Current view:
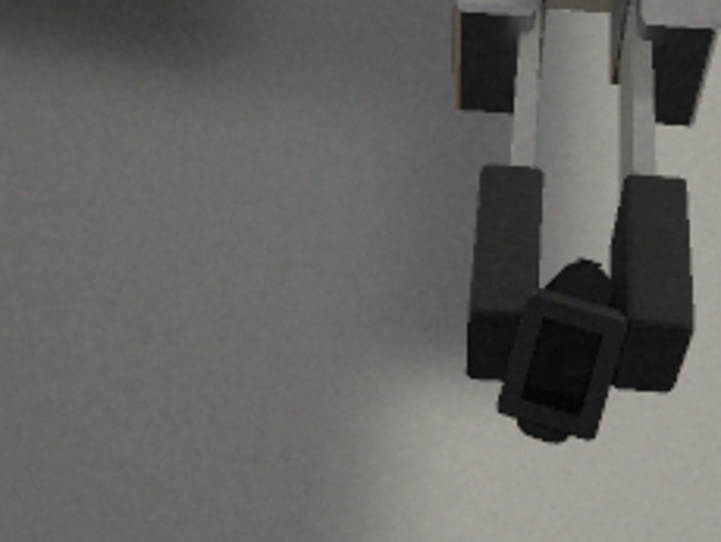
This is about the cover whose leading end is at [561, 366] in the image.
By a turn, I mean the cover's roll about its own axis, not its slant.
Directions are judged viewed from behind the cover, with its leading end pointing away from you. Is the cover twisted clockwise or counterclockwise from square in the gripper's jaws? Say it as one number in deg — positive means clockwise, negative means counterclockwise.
-12
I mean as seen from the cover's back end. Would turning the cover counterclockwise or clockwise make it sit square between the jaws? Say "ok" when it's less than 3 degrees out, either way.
Clockwise
